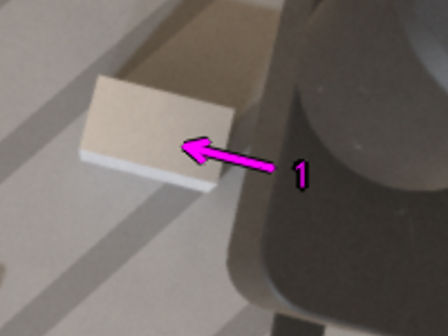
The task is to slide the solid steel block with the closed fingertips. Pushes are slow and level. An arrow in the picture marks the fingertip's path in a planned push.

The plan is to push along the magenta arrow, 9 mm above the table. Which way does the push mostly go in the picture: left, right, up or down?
left

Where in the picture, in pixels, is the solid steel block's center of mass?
(154, 135)

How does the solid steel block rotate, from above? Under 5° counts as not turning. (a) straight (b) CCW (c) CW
a
